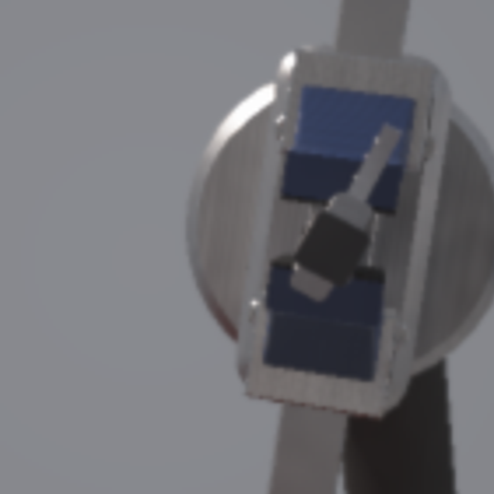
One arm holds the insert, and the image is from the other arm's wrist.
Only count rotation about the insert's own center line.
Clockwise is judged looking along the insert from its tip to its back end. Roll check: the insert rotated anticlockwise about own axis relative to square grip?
No

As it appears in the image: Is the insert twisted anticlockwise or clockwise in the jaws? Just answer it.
Clockwise

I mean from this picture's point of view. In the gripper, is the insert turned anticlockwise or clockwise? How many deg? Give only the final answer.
20° clockwise

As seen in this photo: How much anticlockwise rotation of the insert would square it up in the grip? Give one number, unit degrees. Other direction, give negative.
+20
